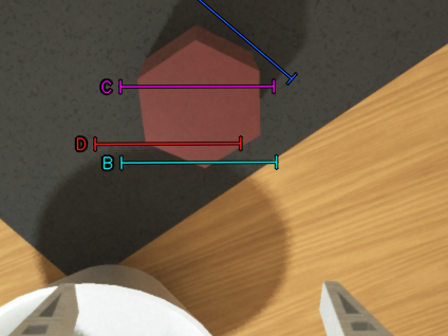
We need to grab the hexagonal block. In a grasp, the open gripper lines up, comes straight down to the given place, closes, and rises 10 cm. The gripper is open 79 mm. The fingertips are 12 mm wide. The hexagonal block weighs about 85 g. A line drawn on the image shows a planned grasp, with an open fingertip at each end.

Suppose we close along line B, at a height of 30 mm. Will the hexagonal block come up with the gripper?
No
